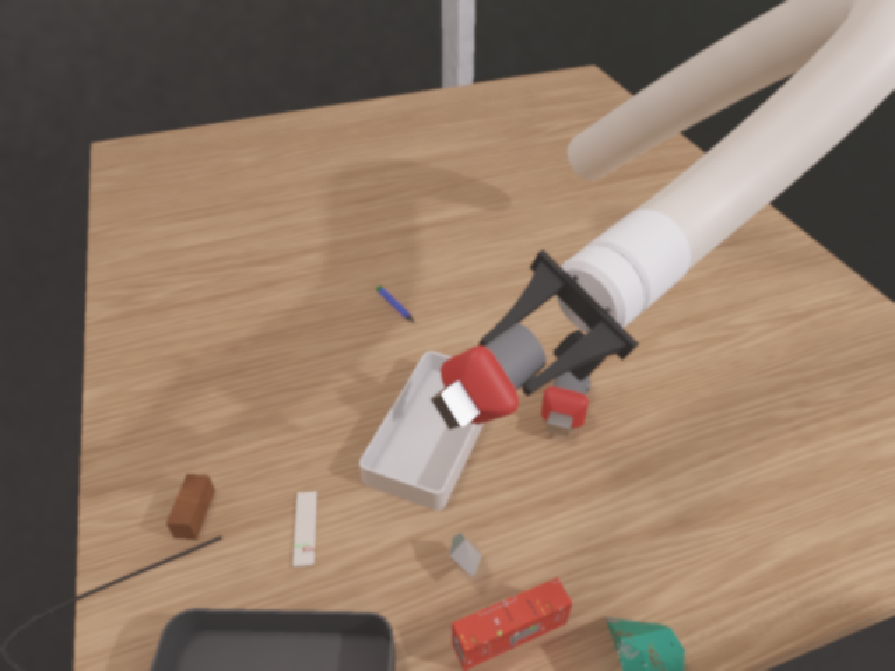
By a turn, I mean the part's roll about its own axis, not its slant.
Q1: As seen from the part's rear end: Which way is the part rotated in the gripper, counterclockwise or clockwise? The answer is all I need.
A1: Counterclockwise
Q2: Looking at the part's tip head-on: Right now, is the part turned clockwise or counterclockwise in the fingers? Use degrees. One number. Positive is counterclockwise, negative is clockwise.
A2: -19
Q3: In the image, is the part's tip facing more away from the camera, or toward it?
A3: Toward
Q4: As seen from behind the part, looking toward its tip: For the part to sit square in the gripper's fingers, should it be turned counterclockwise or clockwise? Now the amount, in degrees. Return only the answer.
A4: 19° clockwise
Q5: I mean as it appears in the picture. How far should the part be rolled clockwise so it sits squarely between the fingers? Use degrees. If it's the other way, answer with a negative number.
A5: -19
